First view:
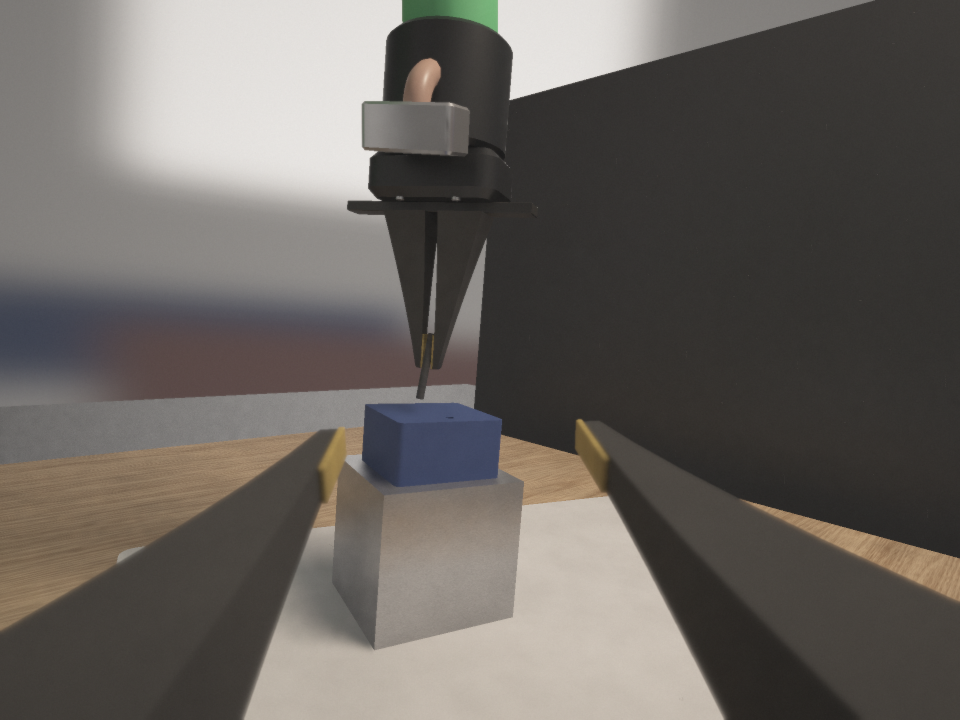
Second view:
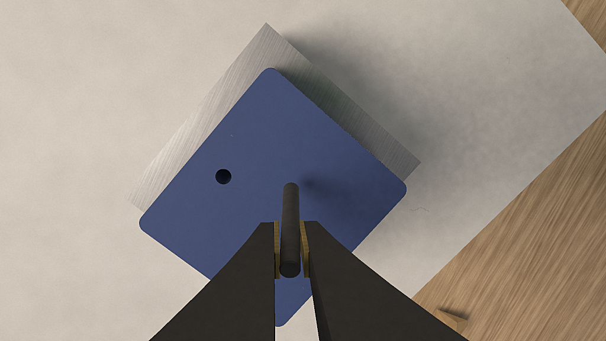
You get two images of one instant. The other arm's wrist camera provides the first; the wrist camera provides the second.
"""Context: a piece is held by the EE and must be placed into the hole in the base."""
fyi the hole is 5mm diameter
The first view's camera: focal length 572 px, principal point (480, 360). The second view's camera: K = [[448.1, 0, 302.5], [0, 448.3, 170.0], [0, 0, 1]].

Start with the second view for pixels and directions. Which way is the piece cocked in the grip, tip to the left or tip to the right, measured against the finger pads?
Right
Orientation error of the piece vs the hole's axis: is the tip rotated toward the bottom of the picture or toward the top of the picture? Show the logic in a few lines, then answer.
Tip at (291, 189)
30 mm back along its center line: (290, 245)
If it were straight, that would be at (296, 223)
The difference has a component of 22.3 px toward the bottom of the picture
At about 3.98 px/mm, that's 22.3 / 3.98 = 5.6 mm
Its back end leans asin(5.6 / 30) = 11° that way, so its tip points toward the top of the picture
So: Up
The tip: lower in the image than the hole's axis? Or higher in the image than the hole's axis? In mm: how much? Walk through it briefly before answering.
Tip at (291, 189), hole at (223, 176)
Gap along the axis ≈ 8.1 mm
Pushed straight in, it lands at (290, 182)
Its miss has a component of 6.6 px toward the bottom of the picture
Scale that way ≈ 3.08 px/mm
Offset = 6.6 / 3.08 = 2.1 mm
So: Lower, 2.1 mm
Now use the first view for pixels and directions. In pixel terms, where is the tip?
(419, 399)
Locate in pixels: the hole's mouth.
(449, 417)
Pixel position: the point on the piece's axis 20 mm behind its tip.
(425, 366)
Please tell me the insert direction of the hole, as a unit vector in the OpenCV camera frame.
[-0.08, 0.99, 0.08]
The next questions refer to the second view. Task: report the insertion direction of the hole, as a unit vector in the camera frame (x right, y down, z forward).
[-0.07, -0.23, 0.97]
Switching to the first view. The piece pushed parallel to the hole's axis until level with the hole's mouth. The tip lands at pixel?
(418, 412)
